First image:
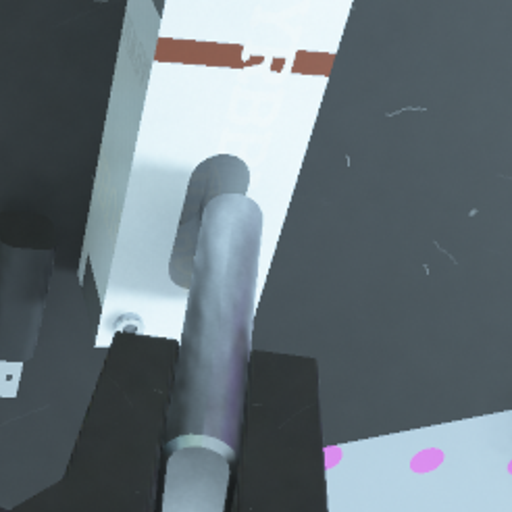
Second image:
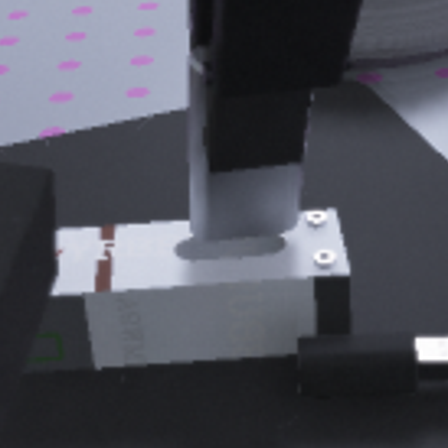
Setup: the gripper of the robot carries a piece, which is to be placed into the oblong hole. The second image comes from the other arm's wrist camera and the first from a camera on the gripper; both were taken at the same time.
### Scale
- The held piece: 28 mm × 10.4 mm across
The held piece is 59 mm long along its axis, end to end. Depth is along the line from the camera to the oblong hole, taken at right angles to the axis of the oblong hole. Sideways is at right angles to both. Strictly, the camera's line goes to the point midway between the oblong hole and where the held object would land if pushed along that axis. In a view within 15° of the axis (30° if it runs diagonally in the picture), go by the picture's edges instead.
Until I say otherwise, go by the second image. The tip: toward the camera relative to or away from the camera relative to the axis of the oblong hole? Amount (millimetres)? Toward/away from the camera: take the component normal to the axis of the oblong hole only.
4 mm away
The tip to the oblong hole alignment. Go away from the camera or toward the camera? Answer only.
toward
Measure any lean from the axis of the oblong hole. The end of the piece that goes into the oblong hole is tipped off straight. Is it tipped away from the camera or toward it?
away
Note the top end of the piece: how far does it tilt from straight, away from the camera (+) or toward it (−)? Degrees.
-18.0°
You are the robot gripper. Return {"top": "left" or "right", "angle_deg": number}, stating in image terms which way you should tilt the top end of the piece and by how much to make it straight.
{"top": "left", "angle_deg": 4.1}
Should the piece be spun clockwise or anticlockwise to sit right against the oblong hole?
clockwise
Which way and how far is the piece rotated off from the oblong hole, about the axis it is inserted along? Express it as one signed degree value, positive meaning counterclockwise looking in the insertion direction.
+7.3°
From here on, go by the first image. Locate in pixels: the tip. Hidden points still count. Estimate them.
(227, 256)
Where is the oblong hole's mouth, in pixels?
(208, 224)
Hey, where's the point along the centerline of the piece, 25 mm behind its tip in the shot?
(214, 348)
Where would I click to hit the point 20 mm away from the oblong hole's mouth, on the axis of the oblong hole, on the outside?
(236, 292)
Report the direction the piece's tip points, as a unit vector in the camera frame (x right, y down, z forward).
[0.17, -0.64, 0.75]
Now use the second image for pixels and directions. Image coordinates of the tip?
(243, 224)
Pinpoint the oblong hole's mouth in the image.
(229, 246)
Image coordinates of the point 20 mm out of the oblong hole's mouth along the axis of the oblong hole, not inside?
(224, 178)
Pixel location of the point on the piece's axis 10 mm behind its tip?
(244, 198)
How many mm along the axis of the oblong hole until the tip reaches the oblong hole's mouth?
4 mm
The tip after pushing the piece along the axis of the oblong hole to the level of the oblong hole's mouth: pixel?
(244, 237)
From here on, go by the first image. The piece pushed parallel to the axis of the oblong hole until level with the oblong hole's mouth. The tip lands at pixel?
(222, 243)
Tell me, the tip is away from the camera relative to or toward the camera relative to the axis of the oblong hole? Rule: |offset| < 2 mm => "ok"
away
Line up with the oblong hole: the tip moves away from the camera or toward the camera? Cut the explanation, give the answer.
toward
